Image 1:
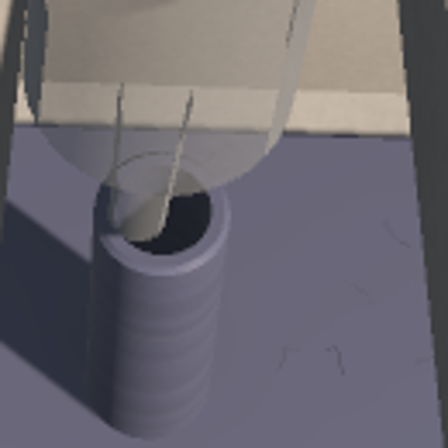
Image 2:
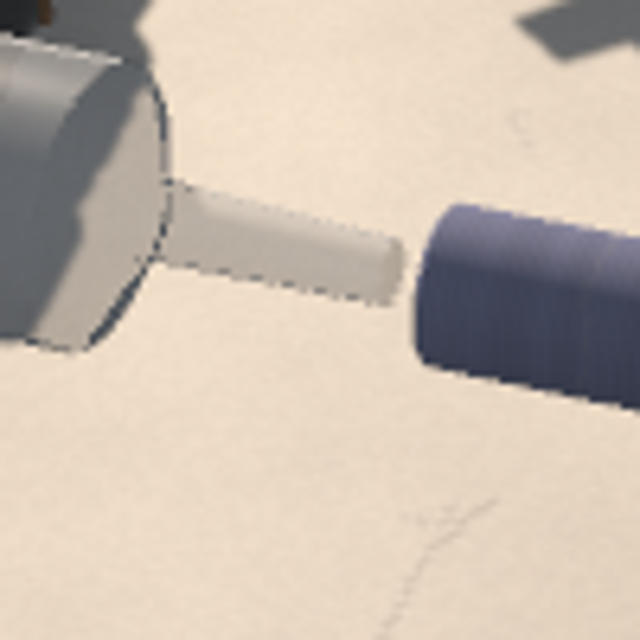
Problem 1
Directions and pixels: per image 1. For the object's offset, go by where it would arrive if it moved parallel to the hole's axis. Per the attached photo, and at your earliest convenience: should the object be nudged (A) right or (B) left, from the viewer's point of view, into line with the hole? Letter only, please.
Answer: A
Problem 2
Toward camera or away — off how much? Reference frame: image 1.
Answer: 1.6 mm toward the camera.
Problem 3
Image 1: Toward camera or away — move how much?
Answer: 1.6 mm away from the camera.
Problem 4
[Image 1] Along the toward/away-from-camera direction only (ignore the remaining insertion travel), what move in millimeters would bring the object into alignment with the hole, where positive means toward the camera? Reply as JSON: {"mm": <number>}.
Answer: {"mm": -1.6}
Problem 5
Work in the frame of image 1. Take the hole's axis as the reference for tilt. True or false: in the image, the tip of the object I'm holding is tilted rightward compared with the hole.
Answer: False
